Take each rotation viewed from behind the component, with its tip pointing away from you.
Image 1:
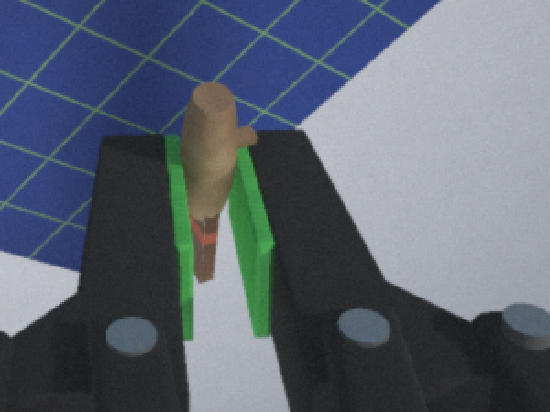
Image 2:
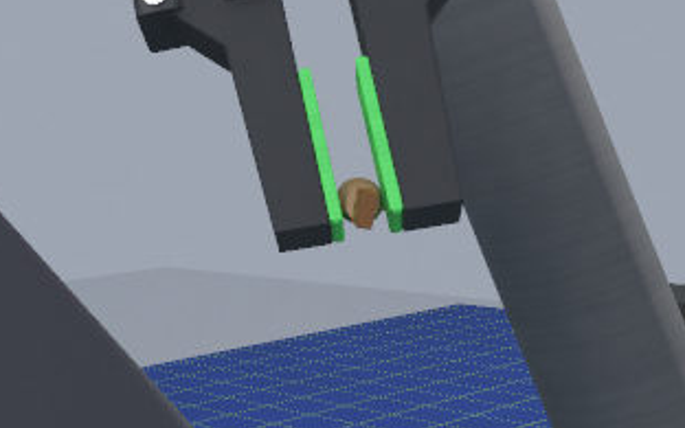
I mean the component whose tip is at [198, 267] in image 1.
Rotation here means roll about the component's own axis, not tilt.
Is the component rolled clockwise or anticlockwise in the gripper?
Anticlockwise
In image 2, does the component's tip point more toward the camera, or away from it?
Toward
